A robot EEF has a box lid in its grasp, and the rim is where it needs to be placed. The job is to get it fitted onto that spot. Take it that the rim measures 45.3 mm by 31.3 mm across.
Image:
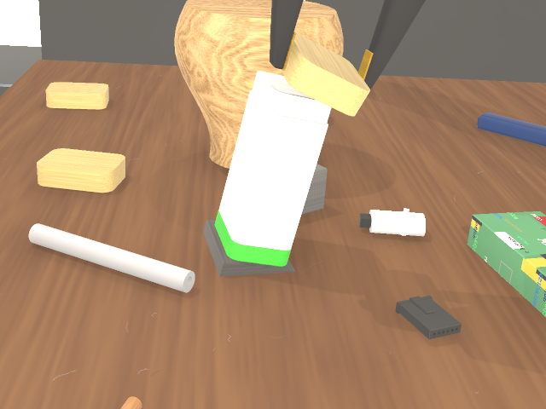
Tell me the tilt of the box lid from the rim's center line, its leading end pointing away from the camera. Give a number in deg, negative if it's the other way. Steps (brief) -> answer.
If it were straight, the box lid would be seen about 80° from end-on
It's seen about 78° from end-on
Its rear end leans 80 - 78 = 2° closer to the camera, so its leading end points farther from the camera
Answer: +2
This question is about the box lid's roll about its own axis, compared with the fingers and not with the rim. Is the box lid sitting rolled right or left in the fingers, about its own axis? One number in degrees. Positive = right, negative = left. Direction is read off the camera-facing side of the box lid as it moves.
-5
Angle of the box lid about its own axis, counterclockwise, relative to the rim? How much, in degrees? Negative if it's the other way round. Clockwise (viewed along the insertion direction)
-4
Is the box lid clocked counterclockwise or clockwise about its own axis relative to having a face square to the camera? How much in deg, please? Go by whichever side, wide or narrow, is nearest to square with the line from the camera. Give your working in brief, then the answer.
Across its leading end, its midline runs from [280, 68] to [346, 100]
Square to the camera, that would run from [280, 65] to [346, 104]
So it's rolled about 19° counterclockwise
Answer: counterclockwise, 19°
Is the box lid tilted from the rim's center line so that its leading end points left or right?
left
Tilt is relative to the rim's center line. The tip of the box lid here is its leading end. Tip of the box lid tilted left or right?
Left
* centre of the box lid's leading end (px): [313, 84]
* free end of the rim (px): [293, 86]
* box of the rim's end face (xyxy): [255, 69, 335, 104]
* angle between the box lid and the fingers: 13°
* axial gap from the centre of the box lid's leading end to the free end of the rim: 7.3 mm
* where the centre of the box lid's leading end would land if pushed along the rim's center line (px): [309, 99]
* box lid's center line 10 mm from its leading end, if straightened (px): [319, 64]
